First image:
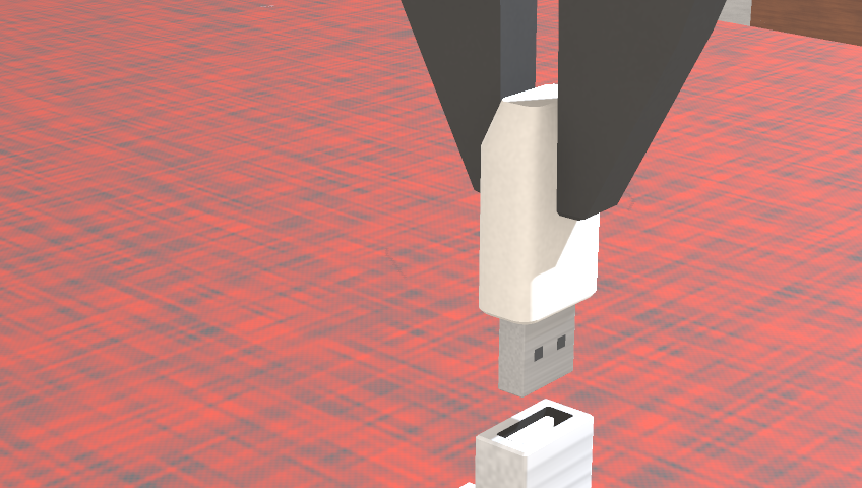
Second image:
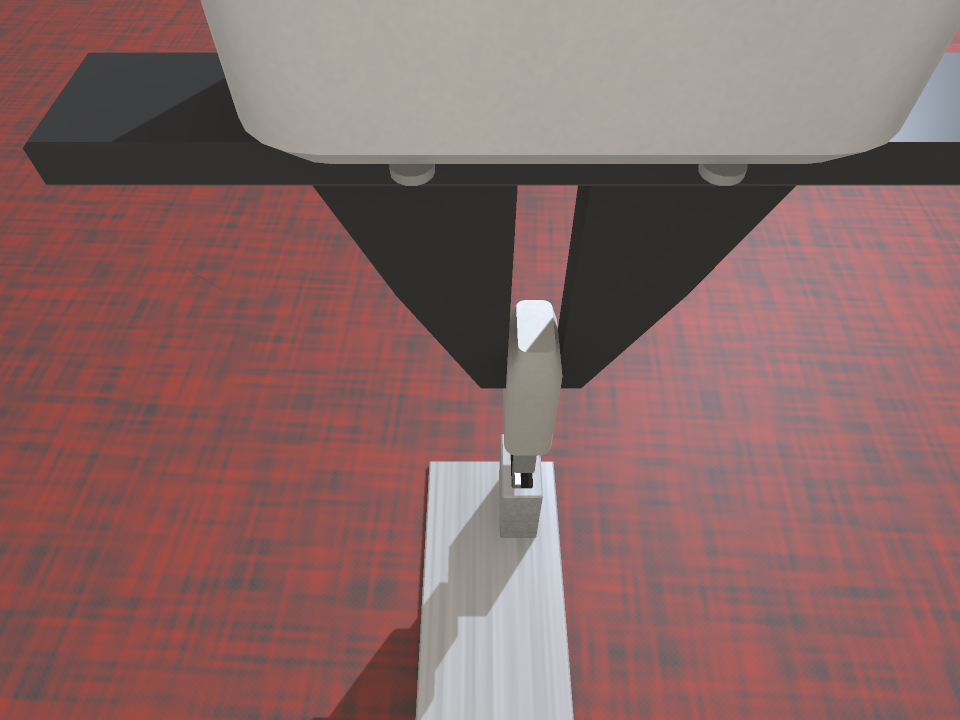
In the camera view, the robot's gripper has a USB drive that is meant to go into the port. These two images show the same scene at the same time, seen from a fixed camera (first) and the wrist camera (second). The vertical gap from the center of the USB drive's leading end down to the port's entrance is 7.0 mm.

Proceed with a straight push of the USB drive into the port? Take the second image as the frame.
Yes. It's lined up and straight, so push it straight in.
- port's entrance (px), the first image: (535, 424)
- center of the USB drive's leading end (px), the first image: (536, 380)
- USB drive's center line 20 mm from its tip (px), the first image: (539, 247)
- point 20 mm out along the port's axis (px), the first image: (538, 294)
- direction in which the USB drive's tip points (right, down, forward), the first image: [0.00, 0.94, 0.34]
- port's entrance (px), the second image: (521, 464)
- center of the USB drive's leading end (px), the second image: (523, 449)
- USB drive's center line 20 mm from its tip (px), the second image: (528, 397)
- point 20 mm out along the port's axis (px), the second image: (526, 416)
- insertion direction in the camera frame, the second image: [0.00, 0.62, 0.79]
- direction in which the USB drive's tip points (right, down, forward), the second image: [0.00, 0.62, 0.79]
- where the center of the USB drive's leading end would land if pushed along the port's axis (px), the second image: (521, 464)
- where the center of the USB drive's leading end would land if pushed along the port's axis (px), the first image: (534, 425)
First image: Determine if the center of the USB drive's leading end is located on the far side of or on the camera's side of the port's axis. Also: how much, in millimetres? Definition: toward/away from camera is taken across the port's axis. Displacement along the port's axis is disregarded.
0 mm
